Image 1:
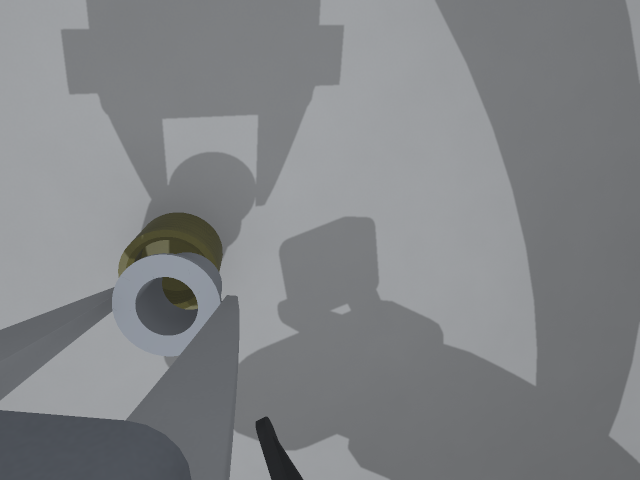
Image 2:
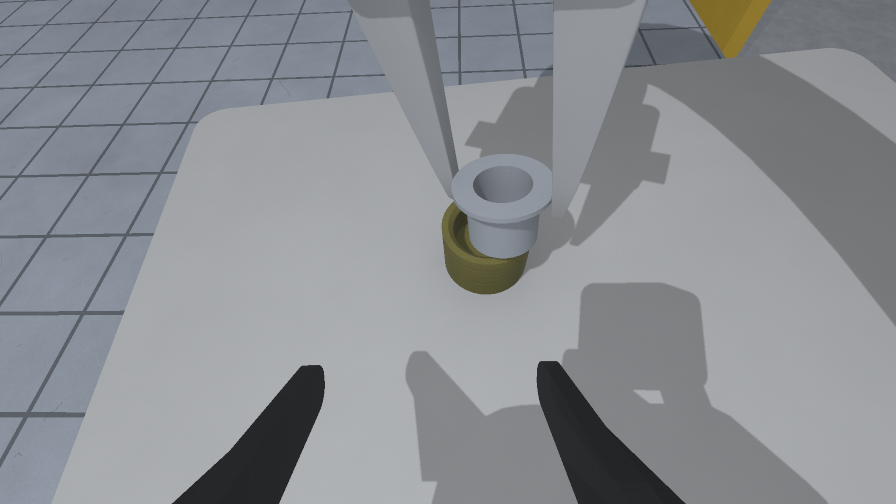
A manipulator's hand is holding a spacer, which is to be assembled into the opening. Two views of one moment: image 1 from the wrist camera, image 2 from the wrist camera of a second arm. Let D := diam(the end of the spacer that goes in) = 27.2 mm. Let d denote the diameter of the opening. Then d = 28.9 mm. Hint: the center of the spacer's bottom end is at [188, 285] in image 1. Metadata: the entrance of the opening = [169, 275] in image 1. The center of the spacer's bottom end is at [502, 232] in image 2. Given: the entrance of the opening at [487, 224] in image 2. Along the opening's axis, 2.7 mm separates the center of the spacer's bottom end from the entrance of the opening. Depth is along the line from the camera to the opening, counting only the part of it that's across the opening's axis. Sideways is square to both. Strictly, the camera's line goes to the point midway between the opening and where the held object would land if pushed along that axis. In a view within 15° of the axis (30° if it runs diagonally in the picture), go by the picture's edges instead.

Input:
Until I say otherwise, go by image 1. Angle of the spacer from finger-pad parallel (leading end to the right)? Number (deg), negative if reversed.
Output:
-4

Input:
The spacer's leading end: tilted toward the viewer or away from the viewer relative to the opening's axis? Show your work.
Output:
Leading end at [188, 285]
20 mm back along its center line: [171, 301]
If it were straight, that would be at [179, 309]
The difference has a component of 3.8 px toward the viewer
At about 2.54 px/mm, that's 3.8 / 2.54 = 1.5 mm
Its back end leans asin(1.5 / 20) = 4° that way, so its leading end points away from the viewer
Answer: Away

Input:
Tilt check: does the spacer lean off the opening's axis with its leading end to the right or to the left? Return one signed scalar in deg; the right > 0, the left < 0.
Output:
10

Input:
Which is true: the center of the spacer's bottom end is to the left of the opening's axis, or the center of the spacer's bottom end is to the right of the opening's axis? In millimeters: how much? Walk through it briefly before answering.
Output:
Leading end at [188, 285], opening at [169, 275]
Gap along the axis ≈ 2.7 mm
Pushed straight in, it lands at [189, 282]
Its miss has a component of 21.5 px to the right
Scale that way ≈ 2.55 px/mm
Offset = 21.5 / 2.55 = 8.4 mm
Answer: Right, 8.4 mm
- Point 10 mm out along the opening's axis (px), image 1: [163, 285]
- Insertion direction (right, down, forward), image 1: [-0.16, -0.32, 0.93]
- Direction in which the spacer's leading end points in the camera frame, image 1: [-0.04, -0.18, 0.98]
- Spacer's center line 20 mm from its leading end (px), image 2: [502, 194]
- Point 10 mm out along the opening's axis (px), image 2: [488, 209]
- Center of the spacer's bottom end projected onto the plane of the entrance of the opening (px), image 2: [502, 236]

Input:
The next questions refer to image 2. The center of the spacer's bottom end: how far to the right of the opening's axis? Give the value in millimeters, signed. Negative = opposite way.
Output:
6.6
